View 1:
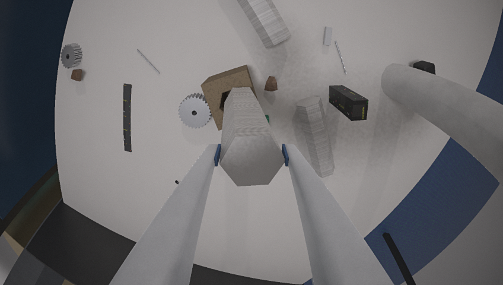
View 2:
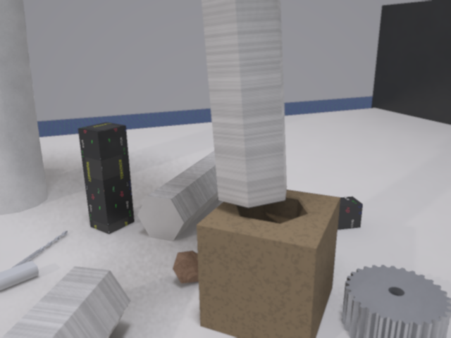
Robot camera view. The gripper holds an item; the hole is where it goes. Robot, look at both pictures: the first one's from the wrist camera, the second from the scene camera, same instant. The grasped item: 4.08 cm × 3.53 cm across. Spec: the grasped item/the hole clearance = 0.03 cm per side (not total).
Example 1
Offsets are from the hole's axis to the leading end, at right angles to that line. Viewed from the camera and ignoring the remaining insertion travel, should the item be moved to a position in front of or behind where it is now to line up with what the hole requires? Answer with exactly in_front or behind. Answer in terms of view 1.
behind
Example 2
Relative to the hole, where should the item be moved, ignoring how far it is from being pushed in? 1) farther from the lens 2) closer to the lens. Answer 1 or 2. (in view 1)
1
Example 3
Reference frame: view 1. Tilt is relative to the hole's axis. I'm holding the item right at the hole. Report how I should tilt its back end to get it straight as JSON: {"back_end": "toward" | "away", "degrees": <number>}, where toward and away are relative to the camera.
{"back_end": "away", "degrees": 2}
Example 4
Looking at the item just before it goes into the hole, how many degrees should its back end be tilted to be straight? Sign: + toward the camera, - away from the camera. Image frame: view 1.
-2°
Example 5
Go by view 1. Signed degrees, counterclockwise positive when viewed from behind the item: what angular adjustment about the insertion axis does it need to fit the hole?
+17
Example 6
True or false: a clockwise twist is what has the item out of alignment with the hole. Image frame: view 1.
True
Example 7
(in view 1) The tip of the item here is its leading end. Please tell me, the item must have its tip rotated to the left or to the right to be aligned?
To the right.
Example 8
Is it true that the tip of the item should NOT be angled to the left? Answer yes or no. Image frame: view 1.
yes
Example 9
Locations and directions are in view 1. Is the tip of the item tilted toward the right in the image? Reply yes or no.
no
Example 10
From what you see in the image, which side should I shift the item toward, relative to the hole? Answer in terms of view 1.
The left
